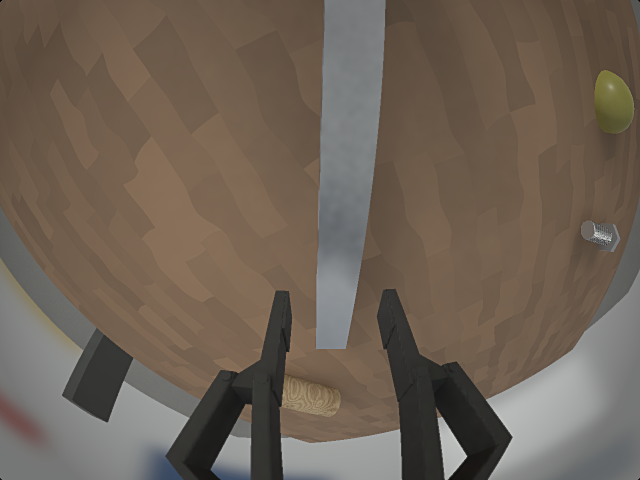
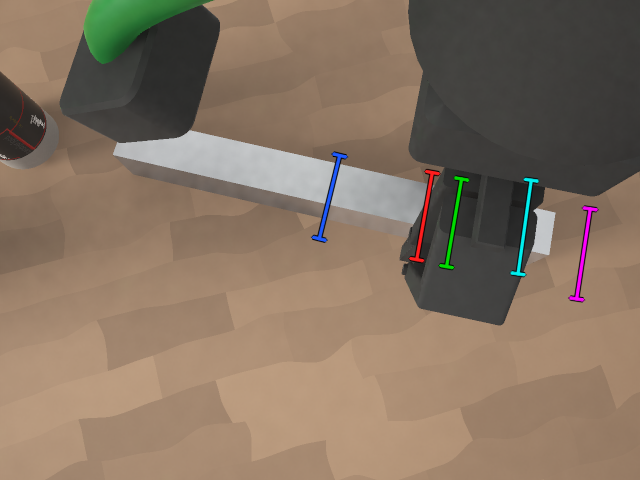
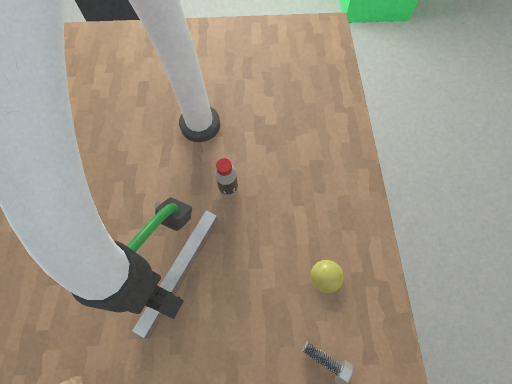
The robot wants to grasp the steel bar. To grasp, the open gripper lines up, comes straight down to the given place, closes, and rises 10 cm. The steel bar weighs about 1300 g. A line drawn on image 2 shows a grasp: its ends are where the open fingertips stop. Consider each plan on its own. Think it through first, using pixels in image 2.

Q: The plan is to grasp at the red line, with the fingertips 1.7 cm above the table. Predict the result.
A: Open fingertips: [416, 259] and [432, 172]
Way in: clear.
The fingers overlap it by 1.4 cm from their tips.
Width at the pads: 2.3 cm
Once gripped, the pads press on it head-on.
Weight: about 1300 g
Center of mass: [330, 192], 5.4 cm horizontally from the middle of where it's gripped
That's more twist than the pads can resist.
Answer: It swings in the fingers, since they grip too far from its center of mass.

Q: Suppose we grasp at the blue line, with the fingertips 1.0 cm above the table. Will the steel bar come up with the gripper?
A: Open fingertips: [319, 238] and [339, 155]
Way in: clear.
The fingers overlap it by 2.1 cm from their tips.
Width at the pads: 2.3 cm
Once gripped, the pads press on it head-on.
Weight: about 1300 g
Center of mass: [330, 192], 0.1 cm horizontally from the middle of where it's gripped
The pads can hold that.
Answer: Yes
